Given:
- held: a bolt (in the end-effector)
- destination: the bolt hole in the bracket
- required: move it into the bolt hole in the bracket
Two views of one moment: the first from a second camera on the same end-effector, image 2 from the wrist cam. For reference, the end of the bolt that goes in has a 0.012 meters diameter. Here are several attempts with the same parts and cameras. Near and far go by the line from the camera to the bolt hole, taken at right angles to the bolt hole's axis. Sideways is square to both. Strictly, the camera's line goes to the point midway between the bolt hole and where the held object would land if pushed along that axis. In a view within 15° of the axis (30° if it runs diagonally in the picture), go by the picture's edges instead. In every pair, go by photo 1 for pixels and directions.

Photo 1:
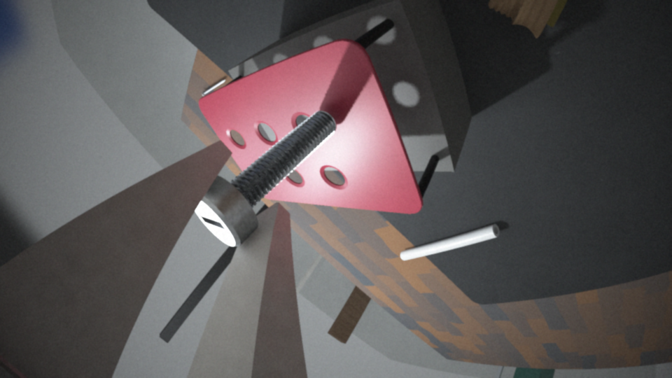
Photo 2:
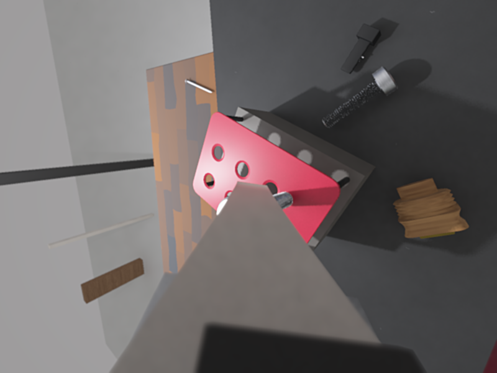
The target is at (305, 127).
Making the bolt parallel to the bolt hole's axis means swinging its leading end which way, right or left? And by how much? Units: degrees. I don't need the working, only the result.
left, 5 degrees

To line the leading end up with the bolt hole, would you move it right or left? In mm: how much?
left, 4.7 mm

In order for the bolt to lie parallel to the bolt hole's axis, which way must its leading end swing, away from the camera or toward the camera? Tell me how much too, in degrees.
toward, 1 degree

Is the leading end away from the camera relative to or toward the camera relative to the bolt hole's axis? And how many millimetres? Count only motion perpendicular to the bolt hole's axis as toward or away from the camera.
toward, 15.0 mm

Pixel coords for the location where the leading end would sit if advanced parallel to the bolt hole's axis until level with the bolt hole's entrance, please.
(328, 118)

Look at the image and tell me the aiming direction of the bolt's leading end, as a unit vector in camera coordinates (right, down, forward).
[0.55, -0.61, 0.56]

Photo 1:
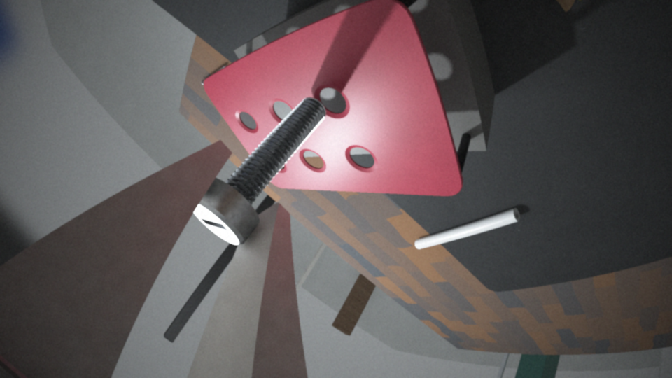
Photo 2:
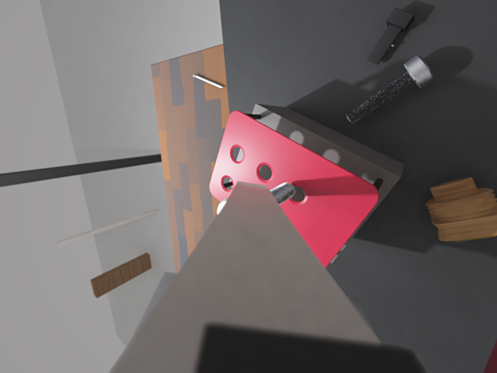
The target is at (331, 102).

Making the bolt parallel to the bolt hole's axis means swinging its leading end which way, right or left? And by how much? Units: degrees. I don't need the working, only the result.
0 degrees

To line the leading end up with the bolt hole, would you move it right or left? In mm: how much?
right, 3.4 mm

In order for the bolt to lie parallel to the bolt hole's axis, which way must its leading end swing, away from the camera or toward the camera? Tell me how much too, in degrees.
0 degrees

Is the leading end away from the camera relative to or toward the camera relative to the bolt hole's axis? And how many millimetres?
away, 5.2 mm

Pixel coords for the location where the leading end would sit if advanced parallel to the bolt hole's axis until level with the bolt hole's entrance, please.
(319, 103)

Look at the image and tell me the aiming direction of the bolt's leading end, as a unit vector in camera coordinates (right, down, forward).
[0.47, -0.71, 0.52]

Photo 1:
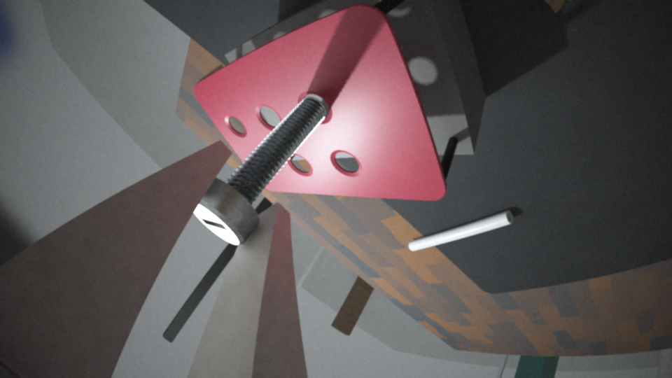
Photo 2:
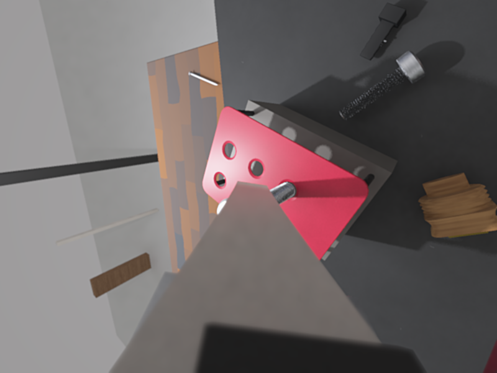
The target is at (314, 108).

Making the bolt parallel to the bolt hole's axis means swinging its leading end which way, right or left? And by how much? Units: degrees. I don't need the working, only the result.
0 degrees

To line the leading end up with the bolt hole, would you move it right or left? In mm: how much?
0.0 mm

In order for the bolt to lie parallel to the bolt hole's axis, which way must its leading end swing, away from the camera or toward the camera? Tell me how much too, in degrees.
0 degrees

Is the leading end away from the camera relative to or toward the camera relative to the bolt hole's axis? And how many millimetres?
0.0 mm

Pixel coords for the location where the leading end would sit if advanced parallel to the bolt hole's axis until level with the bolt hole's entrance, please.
(314, 108)

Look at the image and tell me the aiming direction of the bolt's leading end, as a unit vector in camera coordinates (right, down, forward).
[0.47, -0.71, 0.52]
